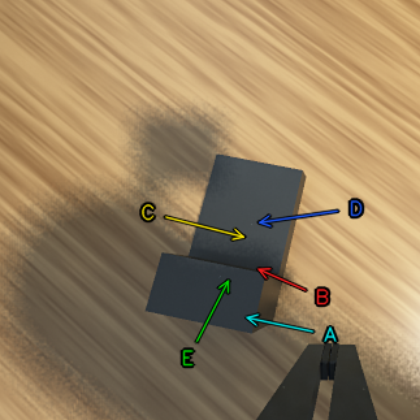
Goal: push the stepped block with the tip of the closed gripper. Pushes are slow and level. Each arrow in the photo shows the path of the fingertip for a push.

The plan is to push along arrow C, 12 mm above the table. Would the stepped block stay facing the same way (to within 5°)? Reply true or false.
false
